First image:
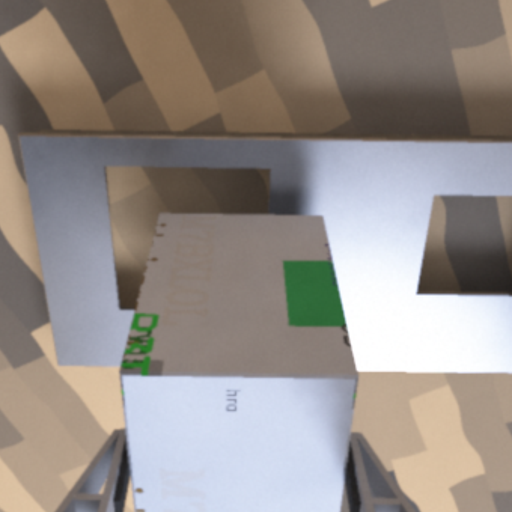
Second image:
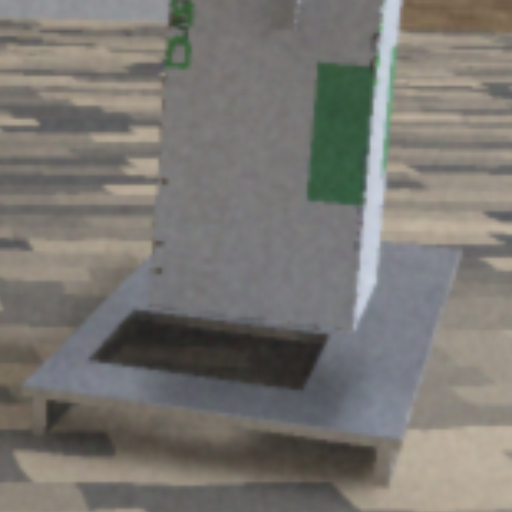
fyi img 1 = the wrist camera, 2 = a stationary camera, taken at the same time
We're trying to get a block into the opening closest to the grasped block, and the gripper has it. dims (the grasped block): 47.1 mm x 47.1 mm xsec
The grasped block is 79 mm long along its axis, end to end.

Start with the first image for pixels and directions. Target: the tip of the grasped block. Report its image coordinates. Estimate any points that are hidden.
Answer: (240, 285)
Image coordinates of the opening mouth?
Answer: (189, 243)
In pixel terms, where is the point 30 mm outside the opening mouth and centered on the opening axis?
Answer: (182, 290)
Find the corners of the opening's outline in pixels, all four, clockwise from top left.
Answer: (104, 166), (270, 168), (265, 311), (118, 309)
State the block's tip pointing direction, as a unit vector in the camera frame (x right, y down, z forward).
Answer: [0.01, -0.58, 0.82]
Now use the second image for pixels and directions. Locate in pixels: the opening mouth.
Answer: (212, 347)
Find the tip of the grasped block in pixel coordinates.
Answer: (265, 296)
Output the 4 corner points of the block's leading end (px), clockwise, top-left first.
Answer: (189, 263), (372, 285), (350, 332), (151, 306)
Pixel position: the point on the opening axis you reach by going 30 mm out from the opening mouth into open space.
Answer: (221, 222)
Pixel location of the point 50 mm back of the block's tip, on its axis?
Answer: (281, 90)
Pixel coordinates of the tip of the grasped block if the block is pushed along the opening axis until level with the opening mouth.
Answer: (262, 335)
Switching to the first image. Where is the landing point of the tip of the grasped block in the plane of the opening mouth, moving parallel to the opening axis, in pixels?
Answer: (240, 270)
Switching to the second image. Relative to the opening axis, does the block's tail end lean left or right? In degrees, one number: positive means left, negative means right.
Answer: 0
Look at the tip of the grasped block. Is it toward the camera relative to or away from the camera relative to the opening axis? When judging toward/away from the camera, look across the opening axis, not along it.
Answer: away
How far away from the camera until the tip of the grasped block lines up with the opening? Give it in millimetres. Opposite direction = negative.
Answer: -14.4
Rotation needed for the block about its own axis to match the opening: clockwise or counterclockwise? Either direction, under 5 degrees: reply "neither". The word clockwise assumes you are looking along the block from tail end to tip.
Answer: neither
